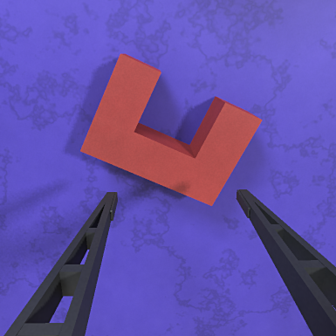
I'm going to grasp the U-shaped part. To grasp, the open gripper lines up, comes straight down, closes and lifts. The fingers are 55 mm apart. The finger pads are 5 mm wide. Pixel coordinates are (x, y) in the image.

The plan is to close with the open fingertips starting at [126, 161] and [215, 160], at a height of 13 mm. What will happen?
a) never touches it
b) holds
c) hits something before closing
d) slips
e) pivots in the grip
c
